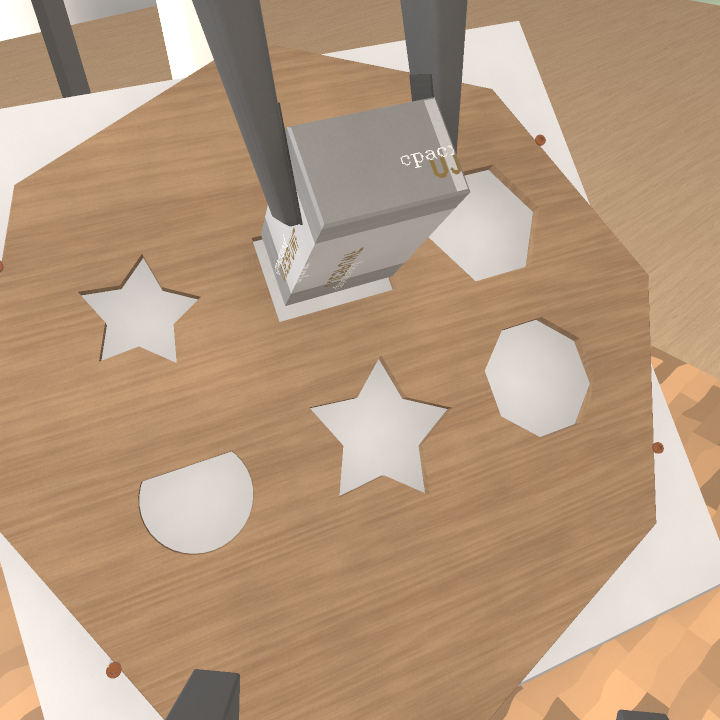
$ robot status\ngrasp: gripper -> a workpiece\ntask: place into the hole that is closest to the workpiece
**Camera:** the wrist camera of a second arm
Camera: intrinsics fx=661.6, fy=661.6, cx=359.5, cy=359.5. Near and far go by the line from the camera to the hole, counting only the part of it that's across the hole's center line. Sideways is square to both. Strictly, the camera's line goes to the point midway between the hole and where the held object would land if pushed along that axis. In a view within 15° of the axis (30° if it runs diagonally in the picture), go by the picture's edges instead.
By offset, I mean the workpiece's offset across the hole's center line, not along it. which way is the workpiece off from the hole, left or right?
left
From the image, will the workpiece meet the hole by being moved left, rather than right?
No
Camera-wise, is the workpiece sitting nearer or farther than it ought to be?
farther
